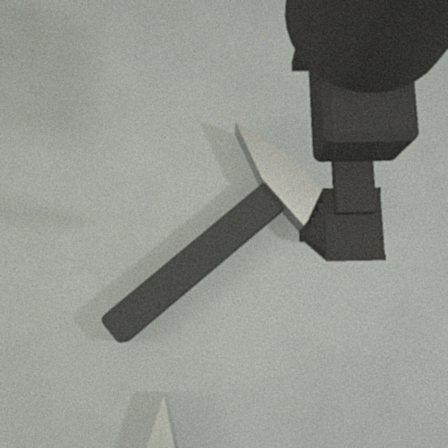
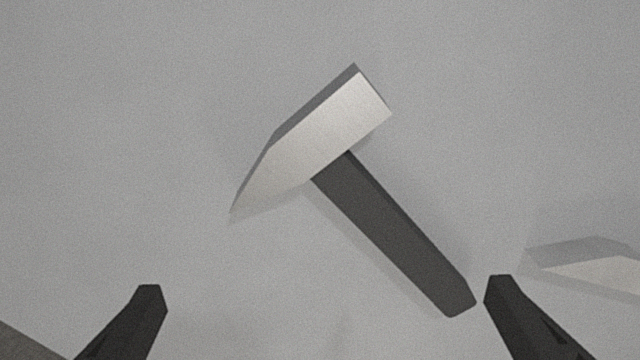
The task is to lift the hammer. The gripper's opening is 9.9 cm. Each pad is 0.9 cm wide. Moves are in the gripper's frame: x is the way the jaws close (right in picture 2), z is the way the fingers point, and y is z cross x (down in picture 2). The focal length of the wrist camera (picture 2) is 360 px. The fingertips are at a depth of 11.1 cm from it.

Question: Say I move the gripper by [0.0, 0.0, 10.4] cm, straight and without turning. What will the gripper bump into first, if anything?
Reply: Nothing

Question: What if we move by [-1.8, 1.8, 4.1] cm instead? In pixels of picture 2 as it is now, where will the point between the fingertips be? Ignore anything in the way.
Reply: [283, 254]

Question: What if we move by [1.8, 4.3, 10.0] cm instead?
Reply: [353, 221]

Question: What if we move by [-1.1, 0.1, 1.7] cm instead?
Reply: [293, 259]

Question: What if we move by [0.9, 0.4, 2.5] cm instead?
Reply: [346, 249]

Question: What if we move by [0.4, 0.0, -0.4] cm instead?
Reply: [338, 301]

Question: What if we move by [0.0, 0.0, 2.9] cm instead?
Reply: [323, 236]

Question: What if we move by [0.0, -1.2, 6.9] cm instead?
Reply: [320, 161]
